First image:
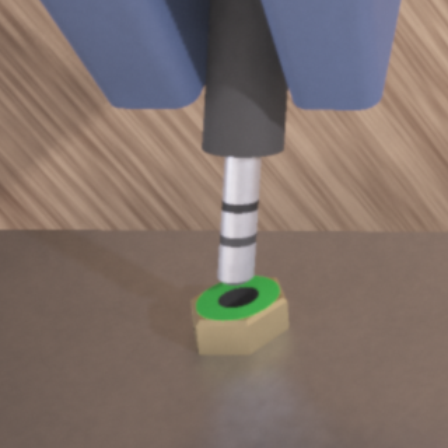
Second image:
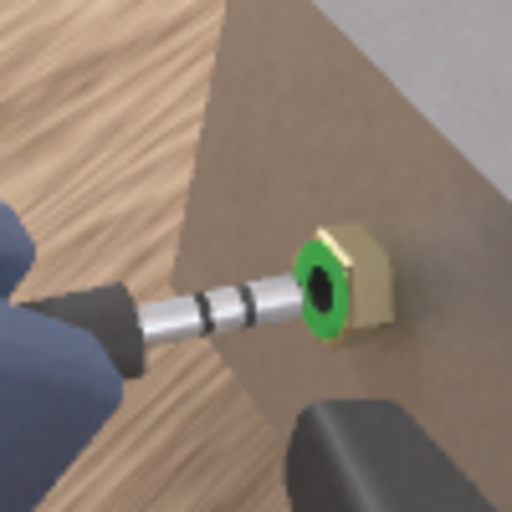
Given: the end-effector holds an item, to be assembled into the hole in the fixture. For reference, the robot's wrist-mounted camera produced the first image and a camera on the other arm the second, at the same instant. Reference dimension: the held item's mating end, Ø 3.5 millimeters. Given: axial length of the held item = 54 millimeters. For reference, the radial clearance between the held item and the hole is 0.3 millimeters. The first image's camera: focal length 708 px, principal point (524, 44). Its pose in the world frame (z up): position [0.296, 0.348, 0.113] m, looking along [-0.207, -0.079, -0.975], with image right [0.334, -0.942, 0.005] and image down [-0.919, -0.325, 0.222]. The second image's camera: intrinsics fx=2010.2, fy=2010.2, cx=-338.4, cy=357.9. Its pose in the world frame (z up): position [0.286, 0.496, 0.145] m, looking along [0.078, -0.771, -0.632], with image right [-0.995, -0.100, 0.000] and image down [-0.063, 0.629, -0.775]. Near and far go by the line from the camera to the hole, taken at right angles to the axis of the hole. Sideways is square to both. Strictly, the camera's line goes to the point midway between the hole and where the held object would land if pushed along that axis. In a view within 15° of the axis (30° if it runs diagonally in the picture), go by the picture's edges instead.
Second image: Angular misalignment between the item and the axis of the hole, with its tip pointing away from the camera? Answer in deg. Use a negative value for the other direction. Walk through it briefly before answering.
If it were straight, the item would be seen about 62° from end-on
It's seen about 71° from end-on
Its tail end leans 71 - 62 = 9° farther from the camera, so its tip points closer to the camera
Answer: -9
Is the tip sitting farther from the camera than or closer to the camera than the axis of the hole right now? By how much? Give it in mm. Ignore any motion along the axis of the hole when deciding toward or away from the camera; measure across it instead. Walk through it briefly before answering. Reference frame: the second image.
The second image: tip at (299, 294), hole at (321, 290)
The first image: tip at (235, 280), hole at (238, 297)
Let g be the gap along the axis, d the offset away from the second image's camera, and s the offset downward in the second image
s ≈ 0.1 mm
In the second image it looks 1.7 mm out along the axis: 0.88 g + 0.48 d = 1.7
In the first image it looks -0.1 mm across the axis (right is positive): 0.96 d - 0.3 s = -0.1
Solving: g = 2.0 mm, d = -0.1 mm
Answer: Closer, 0.1 mm
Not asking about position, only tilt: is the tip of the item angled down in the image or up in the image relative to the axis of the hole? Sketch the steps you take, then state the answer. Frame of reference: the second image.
Tip at (299, 294)
10 mm back along its center line: (178, 319)
If it were straight, that would be at (184, 311)
The difference has a component of 7.1 px down in the image
At about 12.56 px/mm, that's 7.1 / 12.56 = 0.6 mm
Its tail end leans asin(0.6 / 10) = 3° that way, so its tip points up in the image
Answer: Up
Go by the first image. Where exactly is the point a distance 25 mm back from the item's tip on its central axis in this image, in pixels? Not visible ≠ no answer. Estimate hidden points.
(250, 41)
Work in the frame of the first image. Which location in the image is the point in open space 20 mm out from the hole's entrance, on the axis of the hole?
(222, 115)
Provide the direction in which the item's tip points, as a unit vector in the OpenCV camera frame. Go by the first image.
[-0.09, 0.99, 0.08]
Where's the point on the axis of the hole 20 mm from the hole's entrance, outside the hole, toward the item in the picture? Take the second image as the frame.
(88, 325)
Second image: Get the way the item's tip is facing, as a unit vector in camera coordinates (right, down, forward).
[0.98, -0.21, 0.02]
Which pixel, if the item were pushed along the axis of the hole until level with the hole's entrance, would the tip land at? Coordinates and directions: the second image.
(322, 290)
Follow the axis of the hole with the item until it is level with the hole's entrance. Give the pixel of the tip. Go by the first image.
(237, 297)
